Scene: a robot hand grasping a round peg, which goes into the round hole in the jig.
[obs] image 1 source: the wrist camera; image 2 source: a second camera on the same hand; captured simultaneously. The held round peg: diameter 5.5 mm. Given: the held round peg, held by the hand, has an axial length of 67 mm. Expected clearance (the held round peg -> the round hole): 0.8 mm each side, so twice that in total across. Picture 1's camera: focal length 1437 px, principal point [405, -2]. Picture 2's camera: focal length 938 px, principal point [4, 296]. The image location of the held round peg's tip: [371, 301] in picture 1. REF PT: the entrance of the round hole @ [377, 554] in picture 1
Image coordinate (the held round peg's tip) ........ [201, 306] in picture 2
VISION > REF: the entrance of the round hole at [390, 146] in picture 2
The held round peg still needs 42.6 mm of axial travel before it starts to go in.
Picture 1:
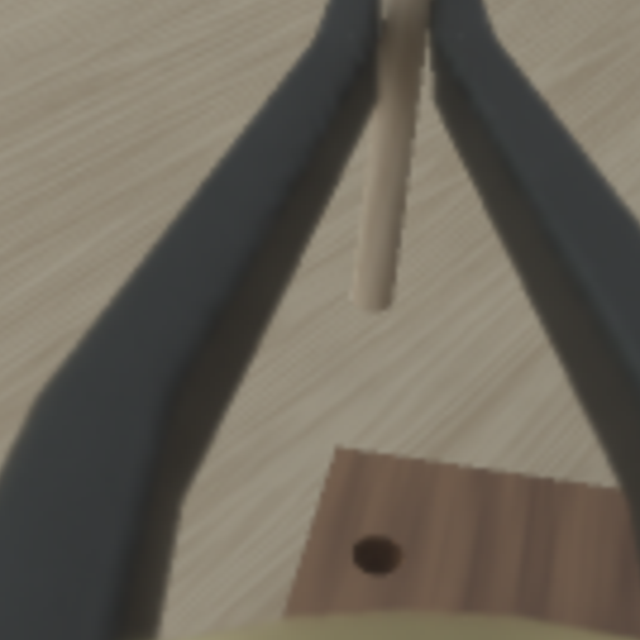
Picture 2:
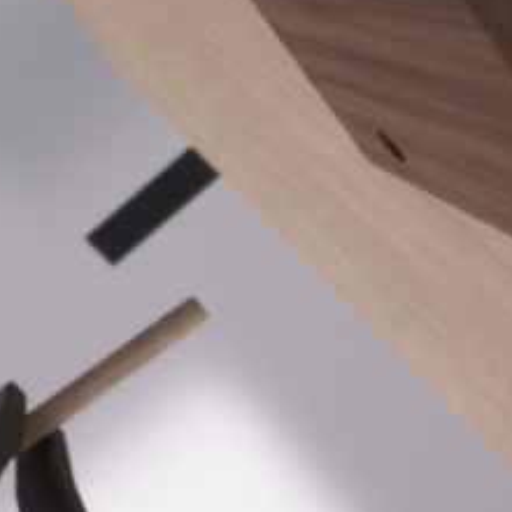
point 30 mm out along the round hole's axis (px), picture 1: [381, 388]
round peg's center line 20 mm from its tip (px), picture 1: [387, 175]
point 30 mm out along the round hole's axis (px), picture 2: [253, 258]
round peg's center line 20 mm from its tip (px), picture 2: [113, 369]
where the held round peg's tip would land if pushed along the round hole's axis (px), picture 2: [390, 152]
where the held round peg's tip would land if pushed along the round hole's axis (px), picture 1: [367, 542]
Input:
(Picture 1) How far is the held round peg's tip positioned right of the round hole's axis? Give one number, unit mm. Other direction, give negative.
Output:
-1.5
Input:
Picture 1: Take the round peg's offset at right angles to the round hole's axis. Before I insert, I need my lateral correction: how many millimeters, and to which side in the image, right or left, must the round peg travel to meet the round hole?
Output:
1.5 mm, right
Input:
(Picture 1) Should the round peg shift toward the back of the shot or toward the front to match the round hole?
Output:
Toward the front
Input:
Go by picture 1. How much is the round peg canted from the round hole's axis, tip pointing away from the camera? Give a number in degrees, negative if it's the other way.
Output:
2
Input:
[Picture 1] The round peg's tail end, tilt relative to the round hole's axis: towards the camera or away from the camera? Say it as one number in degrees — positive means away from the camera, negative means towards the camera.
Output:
-2
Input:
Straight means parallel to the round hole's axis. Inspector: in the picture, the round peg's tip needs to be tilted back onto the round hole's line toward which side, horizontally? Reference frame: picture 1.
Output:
Right
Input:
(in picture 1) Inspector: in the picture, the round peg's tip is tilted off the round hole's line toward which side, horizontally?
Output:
Left
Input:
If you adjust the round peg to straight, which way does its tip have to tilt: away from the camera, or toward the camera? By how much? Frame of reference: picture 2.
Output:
Toward the camera, 4 degrees
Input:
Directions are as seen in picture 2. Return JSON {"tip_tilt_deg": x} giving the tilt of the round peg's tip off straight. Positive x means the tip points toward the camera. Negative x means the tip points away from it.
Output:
{"tip_tilt_deg": -4}
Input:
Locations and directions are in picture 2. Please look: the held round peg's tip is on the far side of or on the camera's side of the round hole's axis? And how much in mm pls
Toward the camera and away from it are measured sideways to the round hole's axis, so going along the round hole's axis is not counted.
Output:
2.6 mm to the far side
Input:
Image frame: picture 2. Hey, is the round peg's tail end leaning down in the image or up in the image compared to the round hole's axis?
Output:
up
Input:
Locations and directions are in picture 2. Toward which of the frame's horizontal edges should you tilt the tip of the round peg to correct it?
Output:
Toward the top edge
